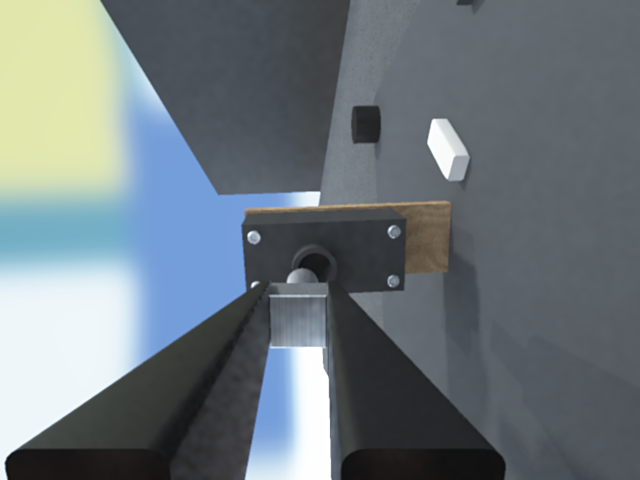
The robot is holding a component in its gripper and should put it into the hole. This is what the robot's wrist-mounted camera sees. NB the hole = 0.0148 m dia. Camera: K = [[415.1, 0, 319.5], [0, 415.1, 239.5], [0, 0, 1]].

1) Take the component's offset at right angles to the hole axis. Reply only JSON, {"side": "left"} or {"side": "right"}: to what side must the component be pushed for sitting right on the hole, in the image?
{"side": "right"}

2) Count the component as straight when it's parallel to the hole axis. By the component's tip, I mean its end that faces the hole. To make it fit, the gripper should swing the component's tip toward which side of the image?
Left

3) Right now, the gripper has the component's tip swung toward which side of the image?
Right

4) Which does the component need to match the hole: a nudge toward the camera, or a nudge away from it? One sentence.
It needs a nudge toward the camera.

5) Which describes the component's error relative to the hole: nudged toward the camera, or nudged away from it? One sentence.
It's nudged away from the camera.

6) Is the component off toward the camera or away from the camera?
away from the camera
